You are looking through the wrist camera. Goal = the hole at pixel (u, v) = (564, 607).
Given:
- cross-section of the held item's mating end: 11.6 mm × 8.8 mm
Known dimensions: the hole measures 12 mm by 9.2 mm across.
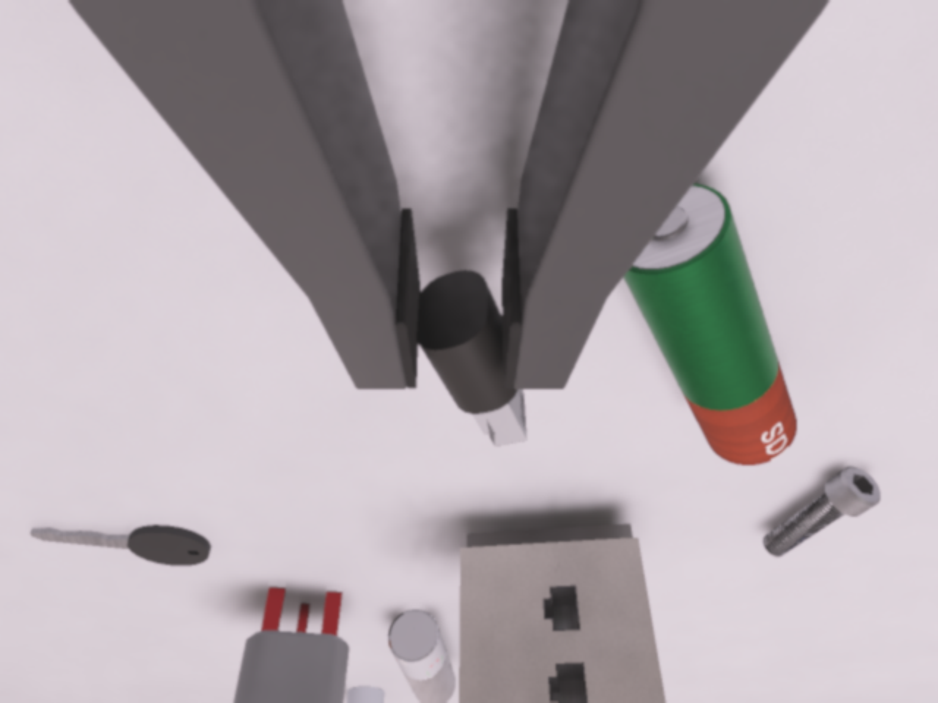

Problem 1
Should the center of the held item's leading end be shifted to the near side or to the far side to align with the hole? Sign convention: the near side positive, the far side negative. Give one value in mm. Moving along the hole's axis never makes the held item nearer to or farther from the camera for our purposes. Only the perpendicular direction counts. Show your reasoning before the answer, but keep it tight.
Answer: Tip at (510,419), hole at (564,607)
Gap along the axis ≈ 84.3 mm
Pushed straight in, it lands at (537,582)
Its miss has a component of 28.0 px to the far side
Scale that way ≈ 3.44 px/mm
Offset = 28.0 / 3.44 = 8.1 mm
Answer: 8.1

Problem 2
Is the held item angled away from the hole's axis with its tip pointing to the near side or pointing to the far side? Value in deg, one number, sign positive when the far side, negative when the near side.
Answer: -1

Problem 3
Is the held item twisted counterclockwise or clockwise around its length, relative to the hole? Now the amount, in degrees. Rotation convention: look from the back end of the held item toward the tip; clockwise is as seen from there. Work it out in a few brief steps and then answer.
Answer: Across its tip, its midline runs from (489,424) to (531,415)
Matched to the hole, that would run from (489,424) to (531,415)
So it's rolled about 0°
Answer: 0 deg

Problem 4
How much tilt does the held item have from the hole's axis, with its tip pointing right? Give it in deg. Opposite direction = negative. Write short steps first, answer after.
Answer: Tip at (510,419)
30 mm back along its center line: (459,324)
If it were straight, that would be at (493,319)
The difference has a component of 35.2 px left
At about 5.9 px/mm, that's 35.2 / 5.9 = 6.0 mm
Its back end leans asin(6.0 / 30) = 12° that way, so its tip points right
Answer: 12
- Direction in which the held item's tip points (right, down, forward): [0.33, 0.61, 0.72]
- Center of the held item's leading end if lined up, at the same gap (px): (550,450)
